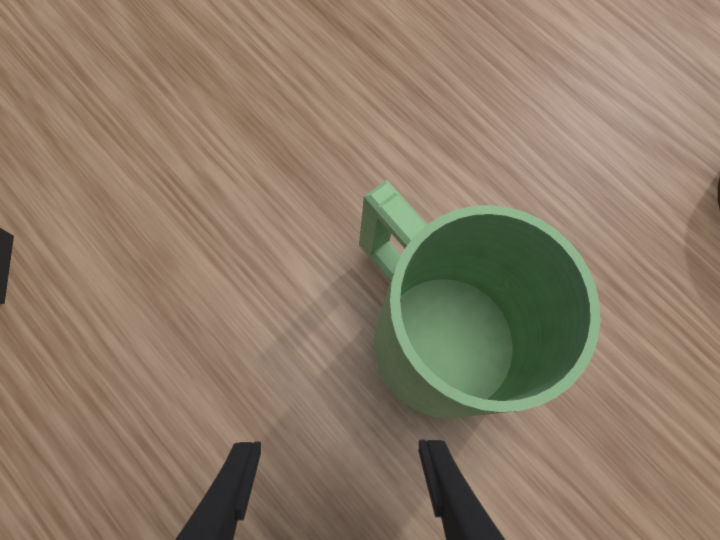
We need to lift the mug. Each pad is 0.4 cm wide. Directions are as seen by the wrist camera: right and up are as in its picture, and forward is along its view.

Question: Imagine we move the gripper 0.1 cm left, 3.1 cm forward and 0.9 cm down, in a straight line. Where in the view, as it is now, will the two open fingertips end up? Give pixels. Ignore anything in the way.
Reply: (273, 444) and (406, 443)

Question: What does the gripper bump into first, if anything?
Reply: Nothing

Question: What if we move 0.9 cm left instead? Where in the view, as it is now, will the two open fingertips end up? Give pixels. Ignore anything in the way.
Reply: (233, 447) and (391, 446)

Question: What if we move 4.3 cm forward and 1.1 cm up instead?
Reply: (280, 383) and (406, 382)
